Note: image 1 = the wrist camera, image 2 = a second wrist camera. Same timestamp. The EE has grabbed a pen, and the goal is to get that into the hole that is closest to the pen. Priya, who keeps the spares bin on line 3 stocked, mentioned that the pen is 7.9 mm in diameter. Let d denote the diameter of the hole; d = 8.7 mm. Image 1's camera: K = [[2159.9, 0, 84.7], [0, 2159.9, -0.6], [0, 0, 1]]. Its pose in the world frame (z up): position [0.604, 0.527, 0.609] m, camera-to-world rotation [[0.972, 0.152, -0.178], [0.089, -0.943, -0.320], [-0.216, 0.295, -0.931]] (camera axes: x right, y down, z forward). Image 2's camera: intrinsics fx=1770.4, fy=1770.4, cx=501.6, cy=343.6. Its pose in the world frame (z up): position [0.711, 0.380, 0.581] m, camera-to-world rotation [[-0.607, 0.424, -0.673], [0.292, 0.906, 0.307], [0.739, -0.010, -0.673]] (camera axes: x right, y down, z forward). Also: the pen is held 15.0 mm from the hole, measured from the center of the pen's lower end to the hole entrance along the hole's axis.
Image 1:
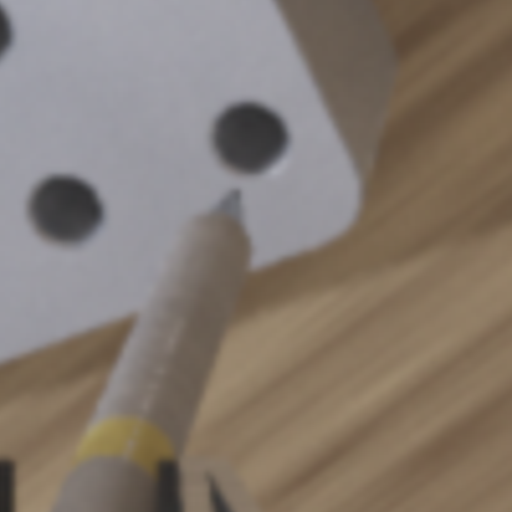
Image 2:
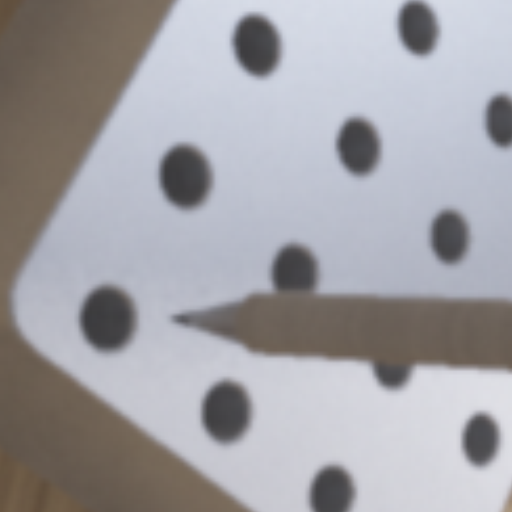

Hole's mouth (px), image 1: (250, 140)
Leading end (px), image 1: (236, 191)
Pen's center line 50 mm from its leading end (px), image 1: (158, 386)
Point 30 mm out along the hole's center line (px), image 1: (207, 246)
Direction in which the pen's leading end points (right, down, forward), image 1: [0.20, -0.25, 0.95]
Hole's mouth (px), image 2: (109, 319)
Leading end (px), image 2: (173, 318)
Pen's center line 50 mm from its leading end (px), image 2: (454, 332)
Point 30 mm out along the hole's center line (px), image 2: (251, 314)
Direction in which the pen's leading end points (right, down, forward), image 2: [-0.75, -0.04, 0.66]
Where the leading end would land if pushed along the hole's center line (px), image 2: (104, 321)
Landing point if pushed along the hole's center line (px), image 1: (256, 142)
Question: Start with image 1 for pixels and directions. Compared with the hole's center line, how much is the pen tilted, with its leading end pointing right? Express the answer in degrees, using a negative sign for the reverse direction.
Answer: 0
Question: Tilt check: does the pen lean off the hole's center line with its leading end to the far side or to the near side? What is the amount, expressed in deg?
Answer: Far side, 3°
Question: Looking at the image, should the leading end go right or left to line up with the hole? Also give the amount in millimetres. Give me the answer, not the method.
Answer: Left, 1 mm
